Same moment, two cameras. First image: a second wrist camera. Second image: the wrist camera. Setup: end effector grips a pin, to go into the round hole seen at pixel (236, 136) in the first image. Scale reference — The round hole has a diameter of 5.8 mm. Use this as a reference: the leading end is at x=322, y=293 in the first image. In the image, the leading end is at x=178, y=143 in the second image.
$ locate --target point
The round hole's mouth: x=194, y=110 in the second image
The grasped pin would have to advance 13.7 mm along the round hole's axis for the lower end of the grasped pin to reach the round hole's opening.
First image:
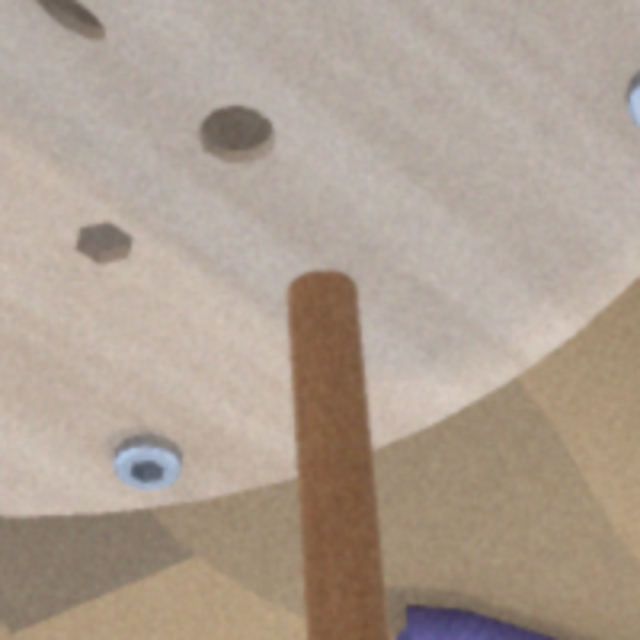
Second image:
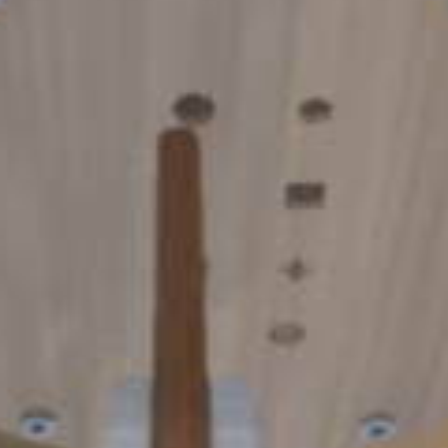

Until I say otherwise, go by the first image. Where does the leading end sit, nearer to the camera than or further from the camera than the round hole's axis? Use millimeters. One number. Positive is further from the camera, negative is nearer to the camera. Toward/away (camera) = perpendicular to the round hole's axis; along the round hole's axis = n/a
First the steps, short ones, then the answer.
The first image: leading end at x=322, y=293, round hole at x=236, y=136
The second image: leading end at x=178, y=143, round hole at x=194, y=110
Let g be the gap along the axis, d the offset away from the first image's camera, and s the offset to the right in the first image
s ≈ 6.8 mm
In the first image it looks 11.3 mm out along the axis: 0.64 g + 0.77 d - 0.03 s = 11.3
In the second image it looks 4.0 mm out along the axis: 0.68 g - 0.49 d - 0.55 s = 4.0
Solving: g = 13.9 mm, d = 3.4 mm
Answer: 3.4

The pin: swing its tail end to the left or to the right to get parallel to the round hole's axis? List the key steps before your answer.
Leading end at x=322, y=293
20 mm back along its center line: x=338, y=516
If it were straight, that would be at x=323, y=504
The difference has a component of 16.7 px to the right
At about 14.85 px/mm, that's 16.7 / 14.85 = 1.1 mm
Its tail end leans asin(1.1 / 20) = 3° that way, so its leading end points to the left
Answer: left

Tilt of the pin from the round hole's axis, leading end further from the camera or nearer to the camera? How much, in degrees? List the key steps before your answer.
Leading end at x=322, y=293
20 mm back along its center line: x=338, y=516
If it were straight, that would be at x=323, y=504
The difference has a component of 12.8 px further from the camera
At about 9.25 px/mm, that's 12.8 / 9.25 = 1.4 mm
Its tail end leans asin(1.4 / 20) = 4° that way, so its leading end points nearer to the camera
Answer: nearer, 4°

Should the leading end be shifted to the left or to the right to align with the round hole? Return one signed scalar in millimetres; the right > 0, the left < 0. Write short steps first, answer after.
Leading end at x=322, y=293, round hole at x=236, y=136
Gap along the axis ≈ 13.7 mm
Pushed straight in, it lands at x=321, y=172
Its miss has a component of 85.5 px to the right
Scale that way ≈ 12.67 px/mm
Offset = 85.5 / 12.67 = 6.7 mm
Answer: -6.7
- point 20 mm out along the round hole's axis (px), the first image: x=228, y=319
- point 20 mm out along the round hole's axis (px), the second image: x=194, y=223
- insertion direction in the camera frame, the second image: [0.00, -0.71, 0.71]
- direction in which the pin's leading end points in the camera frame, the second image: [-0.01, -0.64, 0.77]
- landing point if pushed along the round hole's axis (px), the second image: x=179, y=68
